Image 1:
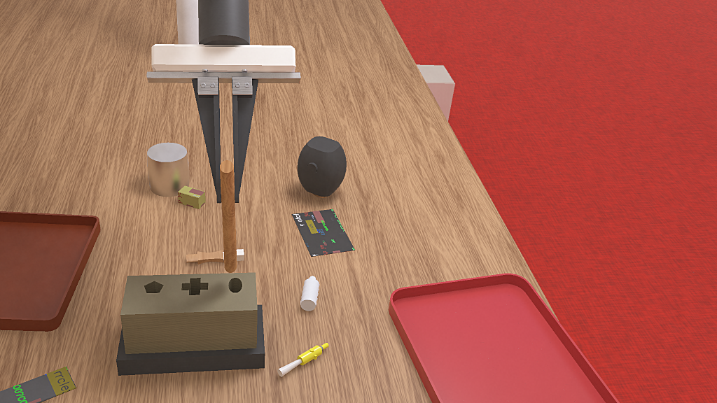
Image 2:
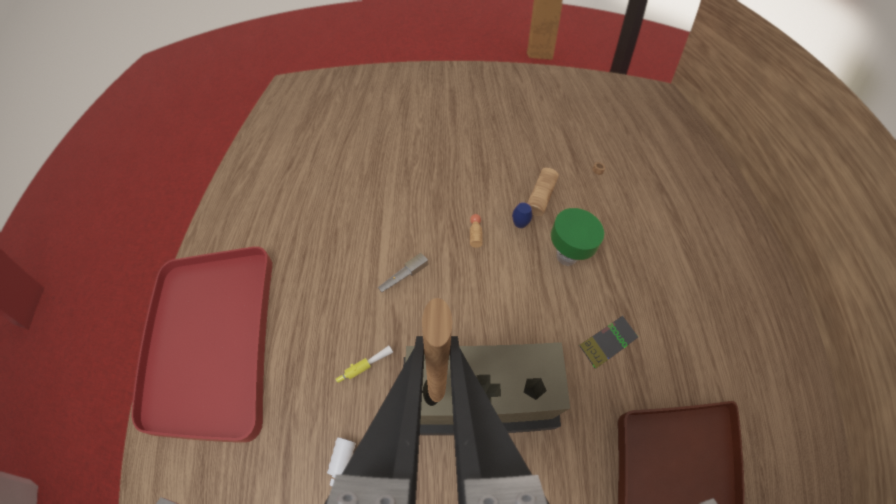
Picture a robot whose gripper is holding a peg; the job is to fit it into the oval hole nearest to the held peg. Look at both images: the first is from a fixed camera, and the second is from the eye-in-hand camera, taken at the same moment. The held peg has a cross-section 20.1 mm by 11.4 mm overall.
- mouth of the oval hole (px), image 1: (235, 285)
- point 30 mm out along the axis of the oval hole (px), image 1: (235, 260)
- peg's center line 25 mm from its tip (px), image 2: (436, 377)
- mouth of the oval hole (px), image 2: (431, 391)
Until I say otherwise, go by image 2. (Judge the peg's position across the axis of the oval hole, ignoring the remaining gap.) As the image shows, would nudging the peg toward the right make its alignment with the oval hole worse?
Yes
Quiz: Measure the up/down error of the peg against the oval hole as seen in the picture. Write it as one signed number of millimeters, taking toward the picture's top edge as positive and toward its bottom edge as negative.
-2 mm
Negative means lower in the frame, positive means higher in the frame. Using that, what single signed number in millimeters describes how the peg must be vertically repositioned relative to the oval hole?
+2 mm
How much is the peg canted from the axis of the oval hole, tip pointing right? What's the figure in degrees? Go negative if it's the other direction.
-1
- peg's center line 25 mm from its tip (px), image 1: (229, 244)
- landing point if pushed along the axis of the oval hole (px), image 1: (230, 283)
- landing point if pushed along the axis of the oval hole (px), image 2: (437, 394)
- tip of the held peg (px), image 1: (230, 265)
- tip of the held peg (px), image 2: (436, 387)
